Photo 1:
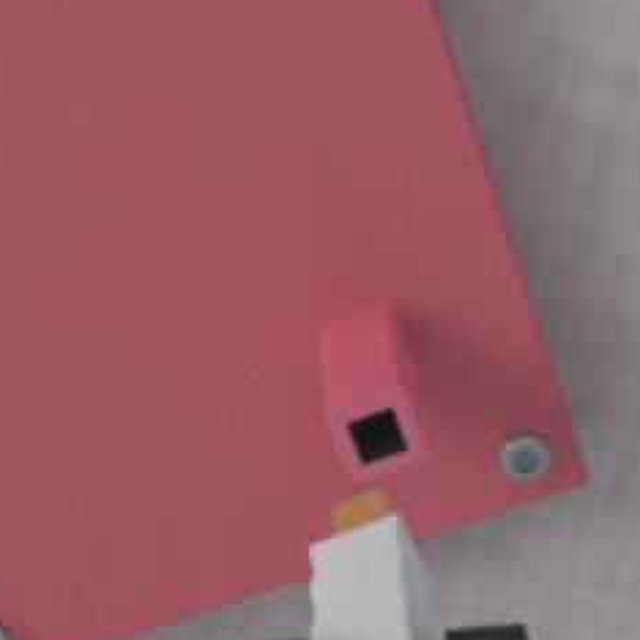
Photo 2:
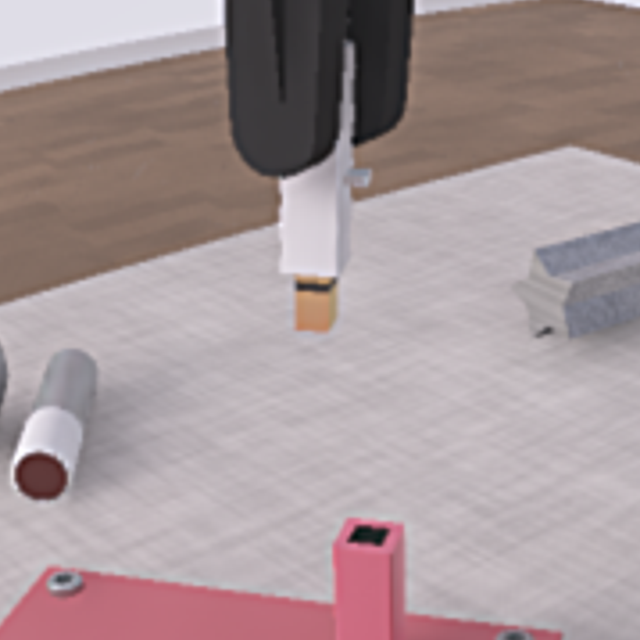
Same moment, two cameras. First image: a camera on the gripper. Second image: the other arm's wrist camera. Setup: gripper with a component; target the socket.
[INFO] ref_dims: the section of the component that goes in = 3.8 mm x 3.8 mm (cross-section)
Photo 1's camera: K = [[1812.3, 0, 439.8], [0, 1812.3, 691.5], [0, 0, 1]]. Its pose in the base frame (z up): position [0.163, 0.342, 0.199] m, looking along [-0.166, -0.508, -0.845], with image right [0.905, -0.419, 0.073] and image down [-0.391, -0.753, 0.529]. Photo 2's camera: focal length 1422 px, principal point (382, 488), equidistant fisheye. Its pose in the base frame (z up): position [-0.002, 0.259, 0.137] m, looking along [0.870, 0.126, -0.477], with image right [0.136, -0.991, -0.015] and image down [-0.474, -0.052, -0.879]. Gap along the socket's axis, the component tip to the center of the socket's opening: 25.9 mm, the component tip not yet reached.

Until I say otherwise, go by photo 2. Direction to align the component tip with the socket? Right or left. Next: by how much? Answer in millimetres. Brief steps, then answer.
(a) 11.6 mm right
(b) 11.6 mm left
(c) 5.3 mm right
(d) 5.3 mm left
Tip at (316, 325), socket at (369, 535)
Gap along the axis ≈ 25.9 mm
Pushed straight in, it lands at (323, 530)
Its miss has a component of 44.9 px left
Scale that way ≈ 8.48 px/mm
Offset = 44.9 / 8.48 = 5.3 mm
Final answer: c
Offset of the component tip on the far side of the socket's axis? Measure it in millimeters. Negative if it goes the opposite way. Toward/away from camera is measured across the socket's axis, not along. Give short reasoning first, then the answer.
Photo 2: tip at (316, 325), socket at (369, 535)
Photo 1: tip at (367, 516), socket at (377, 436)
Let g be the gap along the axis, d the offset away from photo 2's camera, and s the offset to the right in photo 2
s ≈ -5.3 mm
In photo 2 it looks 23.1 mm out along the axis: 0.86 g + 0.5 d + 0.01 s = 23.1
In photo 1 it looks -1.4 mm across the axis (right is positive): 0.86 d + 0.5 s = -1.4
Solving: g = 26.1 mm, d = 1.5 mm
Final answer: 1.5
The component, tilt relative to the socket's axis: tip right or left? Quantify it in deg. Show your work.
Tip at (316, 325)
10 mm back along its center line: (316, 239)
If it were straight, that would be at (313, 238)
The difference has a component of 3.4 px right
At about 9.32 px/mm, that's 3.4 / 9.32 = 0.4 mm
Its back end leans asin(0.4 / 10) = 2° that way, so its tip points left
Final answer: Left, 2 degrees
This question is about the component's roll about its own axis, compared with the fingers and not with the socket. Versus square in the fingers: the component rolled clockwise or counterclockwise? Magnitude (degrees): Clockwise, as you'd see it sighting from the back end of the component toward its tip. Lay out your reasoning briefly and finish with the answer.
Across its tip, its midline runs from (299, 323) to (333, 326)
Square in the fingers, that would run from (301, 321) to (330, 328)
So it's rolled about 19° counterclockwise
Final answer: Counterclockwise, 19 degrees
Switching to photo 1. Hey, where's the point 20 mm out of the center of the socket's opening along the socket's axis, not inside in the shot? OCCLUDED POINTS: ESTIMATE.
(388, 542)
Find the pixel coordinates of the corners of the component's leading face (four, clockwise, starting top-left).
(332, 504), (381, 486), (401, 528), (353, 546)
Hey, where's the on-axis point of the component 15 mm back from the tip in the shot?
(375, 626)
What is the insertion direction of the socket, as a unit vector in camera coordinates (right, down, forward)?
[-0.07, -0.53, 0.85]
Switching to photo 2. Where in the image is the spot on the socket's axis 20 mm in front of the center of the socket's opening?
(365, 378)
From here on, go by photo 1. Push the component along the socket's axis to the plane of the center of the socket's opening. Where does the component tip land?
(355, 381)
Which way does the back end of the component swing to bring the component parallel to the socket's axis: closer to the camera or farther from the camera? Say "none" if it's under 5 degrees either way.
none
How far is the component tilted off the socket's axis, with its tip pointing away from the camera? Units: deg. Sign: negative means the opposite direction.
-3
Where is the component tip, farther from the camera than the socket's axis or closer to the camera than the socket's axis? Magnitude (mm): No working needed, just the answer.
Closer, 5.3 mm
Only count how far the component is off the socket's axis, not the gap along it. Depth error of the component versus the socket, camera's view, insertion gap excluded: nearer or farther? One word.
nearer
